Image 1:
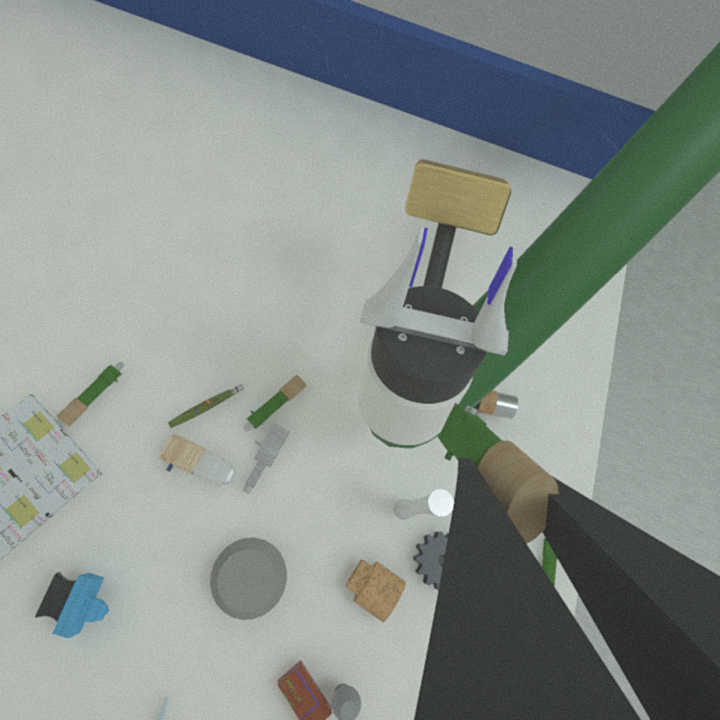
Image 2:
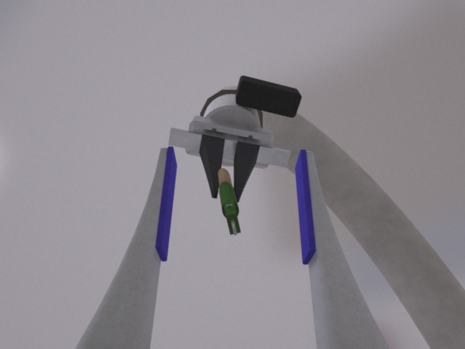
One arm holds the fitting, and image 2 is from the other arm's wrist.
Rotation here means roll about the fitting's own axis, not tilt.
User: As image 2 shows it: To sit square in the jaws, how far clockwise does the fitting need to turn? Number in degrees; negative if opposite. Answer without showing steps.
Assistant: 22.7
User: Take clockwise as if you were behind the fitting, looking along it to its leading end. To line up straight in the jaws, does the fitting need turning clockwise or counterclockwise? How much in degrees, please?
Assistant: counterclockwise, 22.7°
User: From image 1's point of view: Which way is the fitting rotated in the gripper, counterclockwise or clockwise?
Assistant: clockwise
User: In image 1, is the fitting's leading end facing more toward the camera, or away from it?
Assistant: away
